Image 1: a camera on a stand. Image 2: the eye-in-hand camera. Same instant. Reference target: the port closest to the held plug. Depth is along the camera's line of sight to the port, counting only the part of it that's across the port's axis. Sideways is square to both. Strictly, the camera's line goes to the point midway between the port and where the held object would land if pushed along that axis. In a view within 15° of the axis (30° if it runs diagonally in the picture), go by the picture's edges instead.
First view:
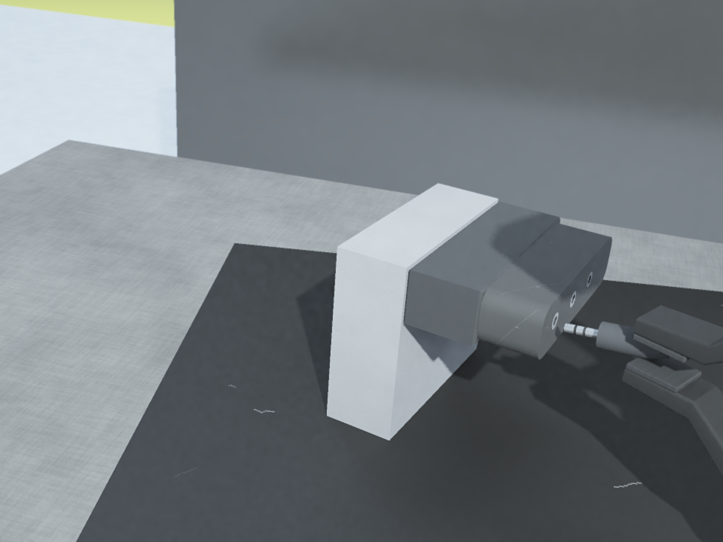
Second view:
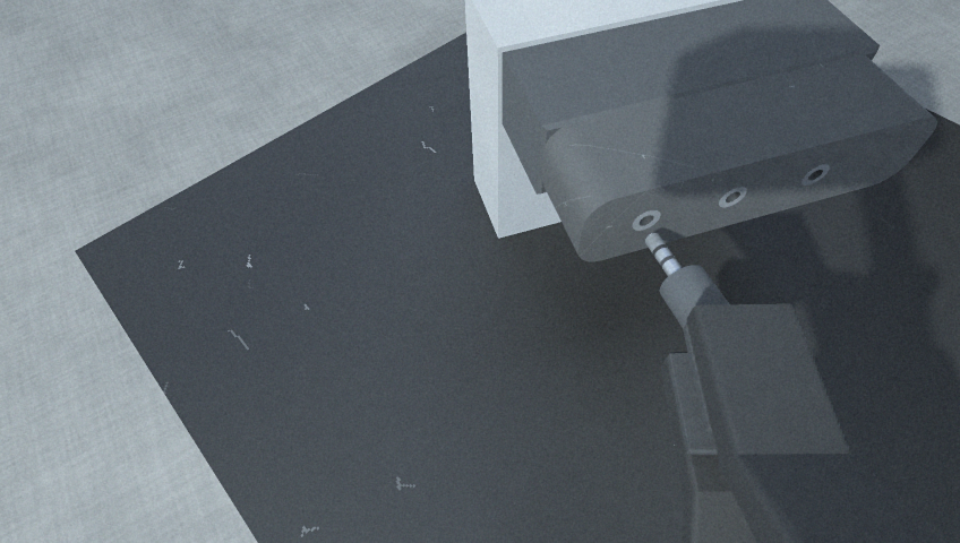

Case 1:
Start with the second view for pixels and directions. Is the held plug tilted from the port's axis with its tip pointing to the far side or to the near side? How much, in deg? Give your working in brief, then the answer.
If it were straight, the held plug would be seen about 61° from end-on
It's seen about 56° from end-on
Its tail end leans 61 - 56 = 5° to the near side, so its tip points to the far side
So: far side, 5 degrees
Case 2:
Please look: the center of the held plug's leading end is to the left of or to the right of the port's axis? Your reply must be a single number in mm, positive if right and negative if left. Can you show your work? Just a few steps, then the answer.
Tip at [650, 237], port at [646, 220]
Gap along the axis ≈ 4.0 mm
Pushed straight in, it lands at [643, 224]
Its miss has a component of 4.6 px left
Scale that way ≈ 4.47 px/mm
Offset = 4.6 / 4.47 = 1.0 mm
So: -1.0
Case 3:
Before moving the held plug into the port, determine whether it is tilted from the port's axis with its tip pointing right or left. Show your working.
Tip at [650, 237]
10 mm back along its center line: [672, 268]
If it were straight, that would be at [671, 271]
The difference has a component of 2.5 px right
At about 4.73 px/mm, that's 2.5 / 4.73 = 0.5 mm
Its tail end leans asin(0.5 / 10) = 3° that way, so its tip points left
So: left
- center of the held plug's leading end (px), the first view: [564, 327]
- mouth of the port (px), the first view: [555, 320]
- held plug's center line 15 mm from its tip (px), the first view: [602, 335]
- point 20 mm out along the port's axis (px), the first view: [605, 336]
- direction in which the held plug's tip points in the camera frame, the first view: [-0.87, -0.17, 0.46]
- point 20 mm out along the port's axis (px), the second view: [688, 289]
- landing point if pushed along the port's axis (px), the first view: [554, 324]
